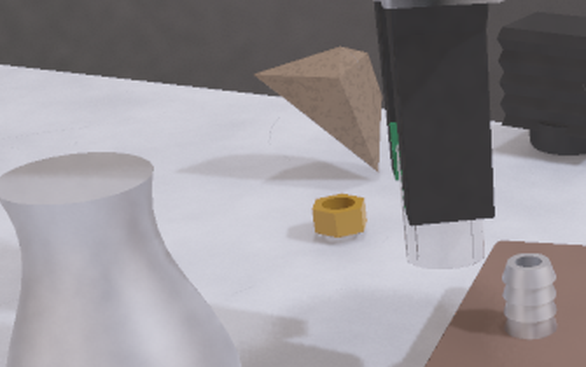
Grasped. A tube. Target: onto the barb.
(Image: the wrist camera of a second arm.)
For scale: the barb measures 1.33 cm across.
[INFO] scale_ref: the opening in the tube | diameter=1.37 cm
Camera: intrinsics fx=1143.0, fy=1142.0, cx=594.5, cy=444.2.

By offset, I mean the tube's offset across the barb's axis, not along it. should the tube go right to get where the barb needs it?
yes
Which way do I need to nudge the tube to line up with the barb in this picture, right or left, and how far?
Right, 20.0 mm
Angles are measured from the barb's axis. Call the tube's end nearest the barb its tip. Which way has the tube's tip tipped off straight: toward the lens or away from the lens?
Toward the lens, by 6°.
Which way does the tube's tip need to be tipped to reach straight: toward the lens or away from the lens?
Away from the lens, by 6°.
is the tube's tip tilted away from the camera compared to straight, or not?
no
